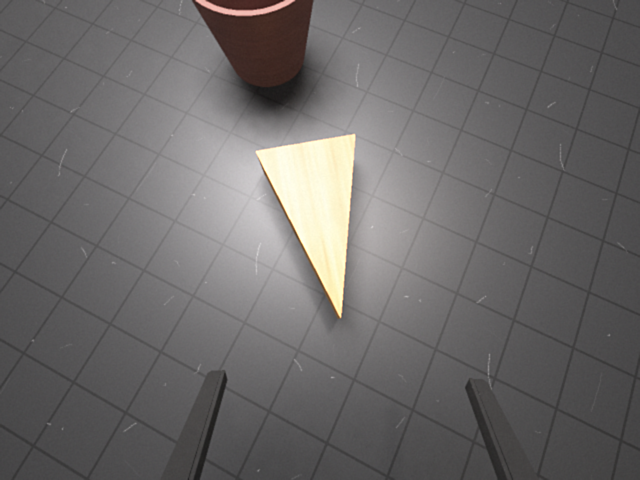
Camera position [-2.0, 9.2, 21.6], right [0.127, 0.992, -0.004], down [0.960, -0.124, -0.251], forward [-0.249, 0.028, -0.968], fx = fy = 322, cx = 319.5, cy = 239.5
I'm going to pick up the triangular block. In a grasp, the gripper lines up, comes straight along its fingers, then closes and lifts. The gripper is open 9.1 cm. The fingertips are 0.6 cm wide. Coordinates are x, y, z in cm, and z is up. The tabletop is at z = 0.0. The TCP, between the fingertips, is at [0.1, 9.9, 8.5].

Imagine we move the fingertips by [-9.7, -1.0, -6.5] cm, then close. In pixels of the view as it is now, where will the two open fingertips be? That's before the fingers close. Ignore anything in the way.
[230, 202] and [370, 206]

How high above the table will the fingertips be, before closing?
2.0 cm

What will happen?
It's held firmly, and lifts cleanly.
